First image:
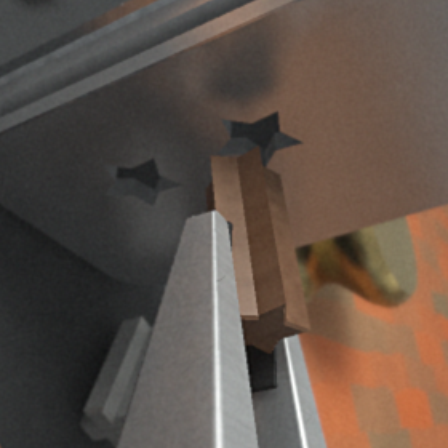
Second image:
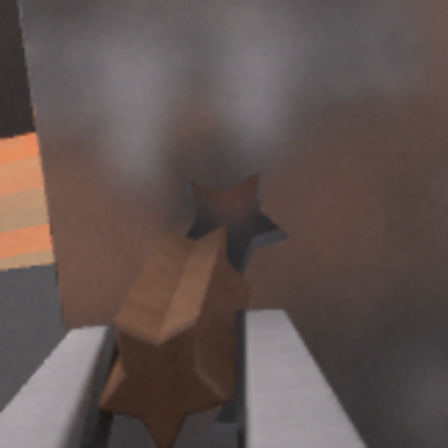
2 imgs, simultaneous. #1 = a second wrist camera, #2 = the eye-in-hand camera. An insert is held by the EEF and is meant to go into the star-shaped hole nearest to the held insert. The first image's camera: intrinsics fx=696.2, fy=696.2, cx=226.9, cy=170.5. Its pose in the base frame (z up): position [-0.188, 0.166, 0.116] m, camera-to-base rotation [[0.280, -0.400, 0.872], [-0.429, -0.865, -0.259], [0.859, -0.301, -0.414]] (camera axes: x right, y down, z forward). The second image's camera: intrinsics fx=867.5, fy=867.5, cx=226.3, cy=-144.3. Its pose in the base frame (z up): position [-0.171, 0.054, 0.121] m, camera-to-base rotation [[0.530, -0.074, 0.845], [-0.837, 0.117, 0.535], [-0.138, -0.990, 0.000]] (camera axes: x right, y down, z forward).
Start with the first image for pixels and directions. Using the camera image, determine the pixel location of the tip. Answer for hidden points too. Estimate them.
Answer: [240, 171]
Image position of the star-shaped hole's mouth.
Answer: [256, 139]
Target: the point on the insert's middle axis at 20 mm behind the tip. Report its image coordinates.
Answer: [252, 255]
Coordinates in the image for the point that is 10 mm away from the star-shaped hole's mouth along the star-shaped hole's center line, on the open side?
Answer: [257, 179]
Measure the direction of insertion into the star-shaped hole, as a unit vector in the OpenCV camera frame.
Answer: [0.01, -0.80, 0.60]
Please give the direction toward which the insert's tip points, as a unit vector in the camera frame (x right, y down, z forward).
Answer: [-0.09, -0.71, 0.70]
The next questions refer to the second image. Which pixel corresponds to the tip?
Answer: [199, 270]
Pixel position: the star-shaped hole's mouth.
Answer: [229, 226]
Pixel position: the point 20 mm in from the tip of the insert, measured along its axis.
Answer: [179, 326]
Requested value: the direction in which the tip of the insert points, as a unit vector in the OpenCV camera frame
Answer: [0.09, 0.14, 0.99]
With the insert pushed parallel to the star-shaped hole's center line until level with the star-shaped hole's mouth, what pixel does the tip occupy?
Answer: [201, 238]
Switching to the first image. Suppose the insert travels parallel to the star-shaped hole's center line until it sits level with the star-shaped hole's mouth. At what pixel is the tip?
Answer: [240, 129]
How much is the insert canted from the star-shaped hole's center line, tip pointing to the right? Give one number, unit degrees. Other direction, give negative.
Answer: -6
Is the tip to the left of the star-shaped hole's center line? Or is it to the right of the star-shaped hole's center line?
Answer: left
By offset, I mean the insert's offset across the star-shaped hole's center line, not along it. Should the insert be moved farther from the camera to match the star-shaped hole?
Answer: Yes
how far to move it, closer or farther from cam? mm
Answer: farther, 3.4 mm
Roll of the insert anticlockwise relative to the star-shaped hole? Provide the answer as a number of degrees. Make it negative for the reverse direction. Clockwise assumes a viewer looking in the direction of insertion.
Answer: -2
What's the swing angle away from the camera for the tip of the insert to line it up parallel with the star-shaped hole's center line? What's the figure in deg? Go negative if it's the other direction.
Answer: -7
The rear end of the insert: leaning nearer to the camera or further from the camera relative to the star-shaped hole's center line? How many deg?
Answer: 7° nearer
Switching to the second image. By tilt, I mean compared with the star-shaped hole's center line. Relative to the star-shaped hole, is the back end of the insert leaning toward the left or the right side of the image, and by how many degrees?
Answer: Toward the left side, 5 degrees
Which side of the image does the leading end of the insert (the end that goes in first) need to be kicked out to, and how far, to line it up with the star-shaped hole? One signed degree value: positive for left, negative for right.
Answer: 5°
